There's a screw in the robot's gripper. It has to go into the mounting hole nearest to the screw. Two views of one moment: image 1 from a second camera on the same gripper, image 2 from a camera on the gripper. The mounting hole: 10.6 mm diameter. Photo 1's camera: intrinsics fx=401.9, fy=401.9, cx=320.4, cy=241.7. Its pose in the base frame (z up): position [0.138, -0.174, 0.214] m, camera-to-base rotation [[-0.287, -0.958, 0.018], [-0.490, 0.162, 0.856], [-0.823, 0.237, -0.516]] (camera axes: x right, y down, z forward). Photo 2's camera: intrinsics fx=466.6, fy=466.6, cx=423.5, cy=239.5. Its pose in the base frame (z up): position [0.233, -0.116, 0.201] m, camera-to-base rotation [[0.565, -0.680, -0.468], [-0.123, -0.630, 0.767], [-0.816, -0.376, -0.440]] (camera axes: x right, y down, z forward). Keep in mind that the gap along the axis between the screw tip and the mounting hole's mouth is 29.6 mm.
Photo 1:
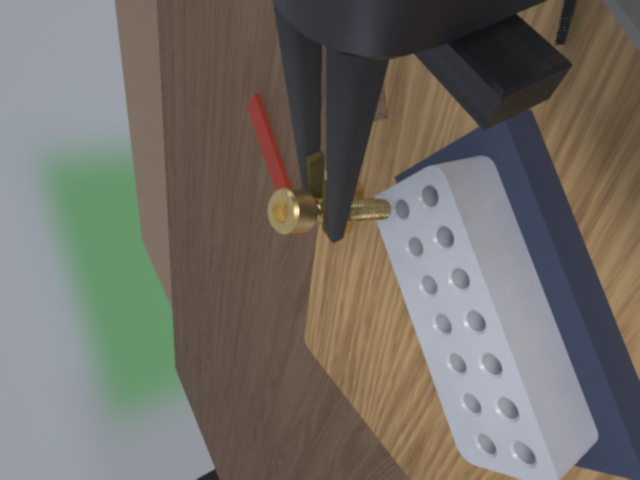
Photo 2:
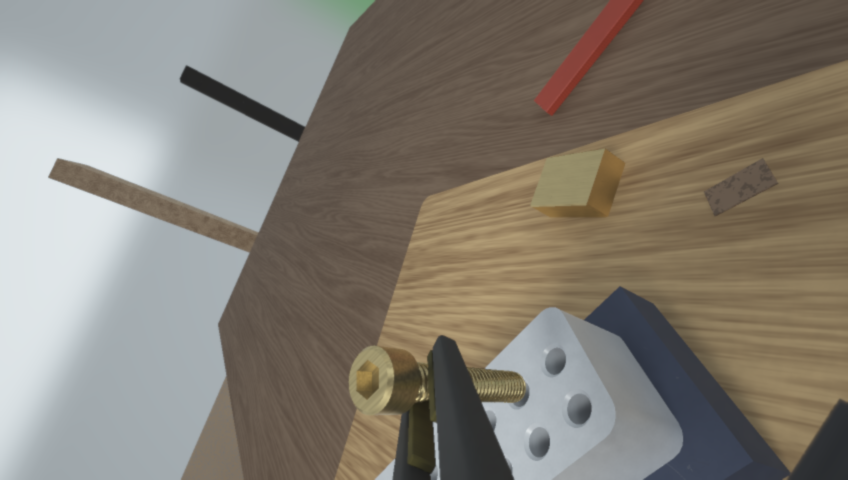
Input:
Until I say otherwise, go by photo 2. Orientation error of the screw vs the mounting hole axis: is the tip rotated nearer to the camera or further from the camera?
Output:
Further
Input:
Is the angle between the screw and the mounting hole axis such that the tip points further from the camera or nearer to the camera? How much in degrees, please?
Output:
17 degrees further
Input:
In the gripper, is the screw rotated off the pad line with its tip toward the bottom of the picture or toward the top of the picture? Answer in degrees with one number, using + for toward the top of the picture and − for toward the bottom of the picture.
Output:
0
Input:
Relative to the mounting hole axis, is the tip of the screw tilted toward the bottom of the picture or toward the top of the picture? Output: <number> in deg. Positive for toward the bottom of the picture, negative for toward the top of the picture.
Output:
-8
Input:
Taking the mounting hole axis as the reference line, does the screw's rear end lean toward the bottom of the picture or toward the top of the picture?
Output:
Down
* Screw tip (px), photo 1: (382, 209)
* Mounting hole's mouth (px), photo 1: (428, 196)
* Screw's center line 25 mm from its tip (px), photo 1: (348, 210)
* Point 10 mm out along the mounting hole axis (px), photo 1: (413, 200)
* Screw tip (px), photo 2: (513, 386)
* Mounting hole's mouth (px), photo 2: (576, 408)
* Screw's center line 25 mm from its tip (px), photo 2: (466, 384)
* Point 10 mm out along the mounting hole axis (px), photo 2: (556, 401)
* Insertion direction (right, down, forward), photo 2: [0.82, 0.38, 0.44]
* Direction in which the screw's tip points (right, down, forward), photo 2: [0.68, 0.25, 0.70]
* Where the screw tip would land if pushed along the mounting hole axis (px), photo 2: (575, 406)
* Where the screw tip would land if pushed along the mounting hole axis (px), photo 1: (427, 197)
